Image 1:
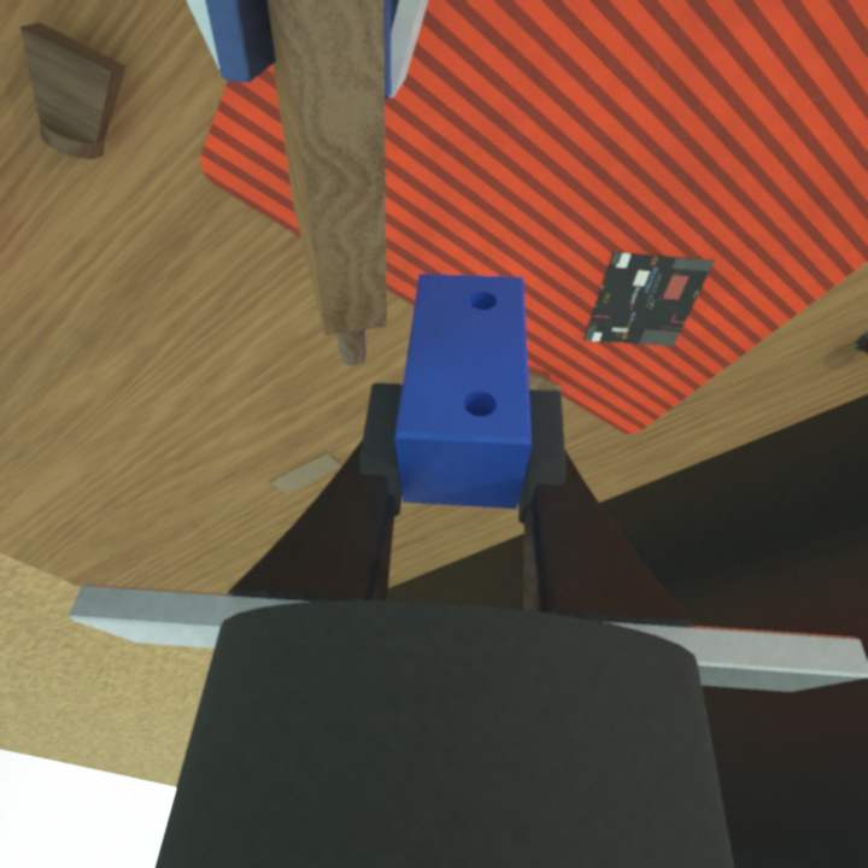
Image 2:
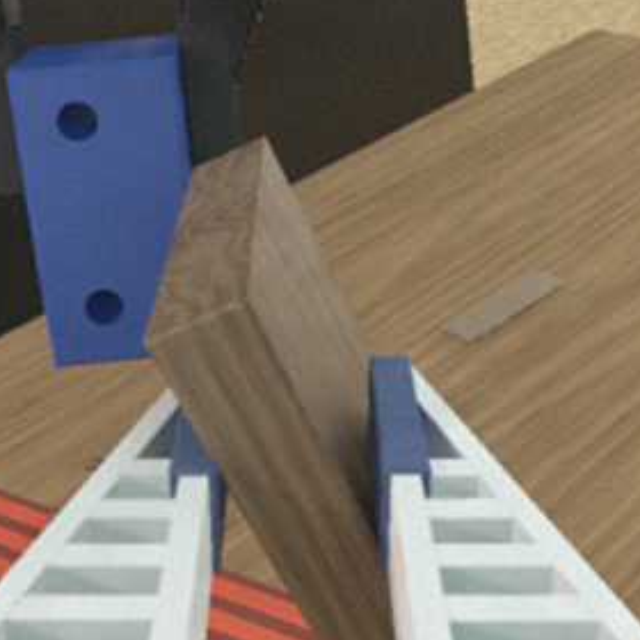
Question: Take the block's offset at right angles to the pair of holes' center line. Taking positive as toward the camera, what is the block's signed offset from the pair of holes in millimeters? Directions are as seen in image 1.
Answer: -13.2 mm

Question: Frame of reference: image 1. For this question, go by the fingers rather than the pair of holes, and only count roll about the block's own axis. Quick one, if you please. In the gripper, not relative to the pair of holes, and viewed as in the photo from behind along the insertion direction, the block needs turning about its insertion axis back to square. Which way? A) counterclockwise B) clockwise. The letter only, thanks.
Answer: B

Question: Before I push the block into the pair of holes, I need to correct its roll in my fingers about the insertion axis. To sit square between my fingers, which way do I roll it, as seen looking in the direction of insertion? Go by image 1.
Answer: Clockwise

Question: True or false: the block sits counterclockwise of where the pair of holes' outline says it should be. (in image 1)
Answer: True.

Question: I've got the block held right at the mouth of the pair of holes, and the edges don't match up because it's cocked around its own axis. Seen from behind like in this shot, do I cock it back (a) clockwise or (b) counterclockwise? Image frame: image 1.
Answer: a

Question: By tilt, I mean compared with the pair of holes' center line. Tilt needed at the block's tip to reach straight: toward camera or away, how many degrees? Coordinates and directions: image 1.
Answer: Away, 3°

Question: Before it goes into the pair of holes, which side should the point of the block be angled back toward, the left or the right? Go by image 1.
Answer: It should be angled back toward the right.

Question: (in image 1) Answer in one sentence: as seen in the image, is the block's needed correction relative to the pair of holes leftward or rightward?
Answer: Its needed correction is rightward.

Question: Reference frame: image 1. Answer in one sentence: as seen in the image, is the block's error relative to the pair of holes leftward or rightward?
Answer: Its error is leftward.

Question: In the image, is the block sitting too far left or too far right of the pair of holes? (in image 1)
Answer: Left
